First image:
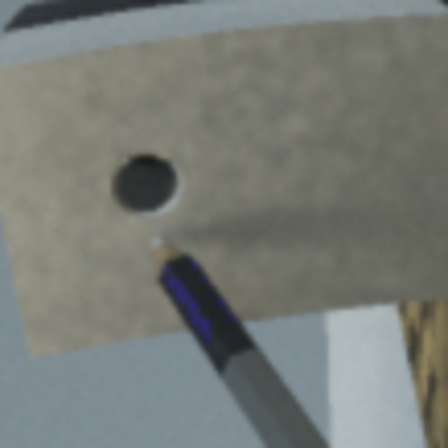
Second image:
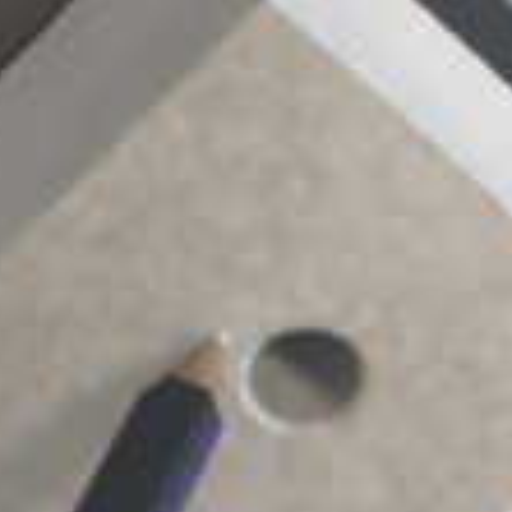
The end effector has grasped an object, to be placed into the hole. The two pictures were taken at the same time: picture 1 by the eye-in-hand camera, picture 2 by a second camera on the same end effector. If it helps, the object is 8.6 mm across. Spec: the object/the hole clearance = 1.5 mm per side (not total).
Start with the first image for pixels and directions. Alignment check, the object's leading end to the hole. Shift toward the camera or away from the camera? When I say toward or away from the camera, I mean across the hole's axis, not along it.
Toward

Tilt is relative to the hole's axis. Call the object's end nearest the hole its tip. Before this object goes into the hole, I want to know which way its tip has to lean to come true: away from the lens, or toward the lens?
Away from the lens

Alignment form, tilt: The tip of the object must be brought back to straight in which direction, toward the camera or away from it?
The tip must be brought back 10° away from the camera.
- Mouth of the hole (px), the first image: [146, 185]
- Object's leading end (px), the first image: [156, 239]
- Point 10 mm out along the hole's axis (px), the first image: [145, 201]
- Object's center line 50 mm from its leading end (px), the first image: [256, 387]
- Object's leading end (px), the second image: [225, 329]
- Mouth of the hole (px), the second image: [304, 381]
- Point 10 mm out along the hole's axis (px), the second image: [314, 440]
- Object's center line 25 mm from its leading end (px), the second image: [140, 487]
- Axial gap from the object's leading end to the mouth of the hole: 0.001 m
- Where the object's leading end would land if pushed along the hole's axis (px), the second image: [224, 323]
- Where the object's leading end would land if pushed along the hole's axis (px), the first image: [156, 237]
